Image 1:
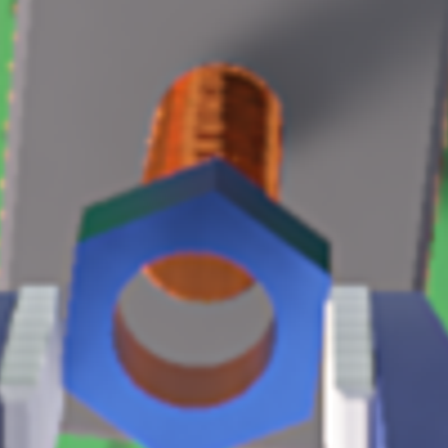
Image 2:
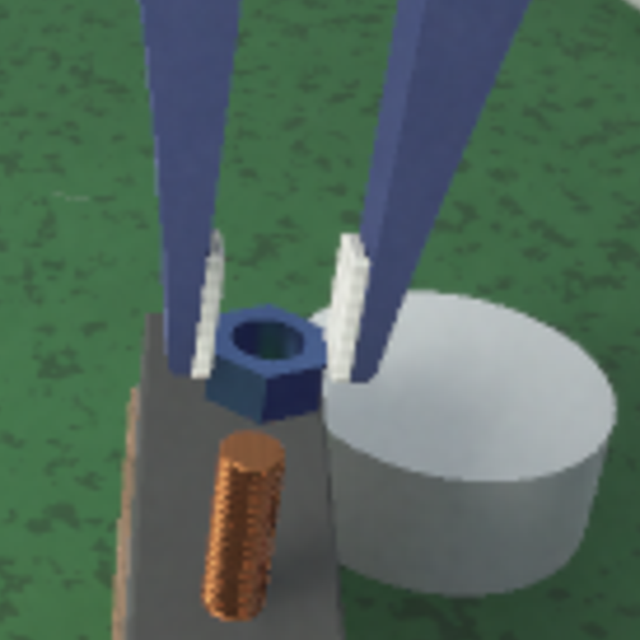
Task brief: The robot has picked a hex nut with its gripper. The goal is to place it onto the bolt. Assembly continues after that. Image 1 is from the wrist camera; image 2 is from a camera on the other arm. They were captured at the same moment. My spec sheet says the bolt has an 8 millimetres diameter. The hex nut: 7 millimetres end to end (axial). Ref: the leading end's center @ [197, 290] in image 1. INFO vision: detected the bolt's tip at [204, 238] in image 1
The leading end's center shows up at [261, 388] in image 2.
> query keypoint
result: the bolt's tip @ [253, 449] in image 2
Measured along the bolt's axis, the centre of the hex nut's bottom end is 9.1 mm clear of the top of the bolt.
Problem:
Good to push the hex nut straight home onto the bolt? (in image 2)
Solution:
Yes. It's lined up and straight, so push it straight on.
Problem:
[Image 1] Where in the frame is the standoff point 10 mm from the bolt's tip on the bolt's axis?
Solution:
[197, 294]
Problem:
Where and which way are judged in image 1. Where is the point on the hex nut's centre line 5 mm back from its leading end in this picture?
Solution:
[195, 320]
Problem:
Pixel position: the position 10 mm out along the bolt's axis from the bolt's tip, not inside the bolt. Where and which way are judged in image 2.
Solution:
[262, 381]
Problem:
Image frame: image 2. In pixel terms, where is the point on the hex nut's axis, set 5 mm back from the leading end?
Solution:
[266, 352]
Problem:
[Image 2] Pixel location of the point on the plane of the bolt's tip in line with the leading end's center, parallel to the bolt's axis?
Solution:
[252, 450]
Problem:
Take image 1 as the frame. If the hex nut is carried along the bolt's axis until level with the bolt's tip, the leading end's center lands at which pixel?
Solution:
[204, 239]
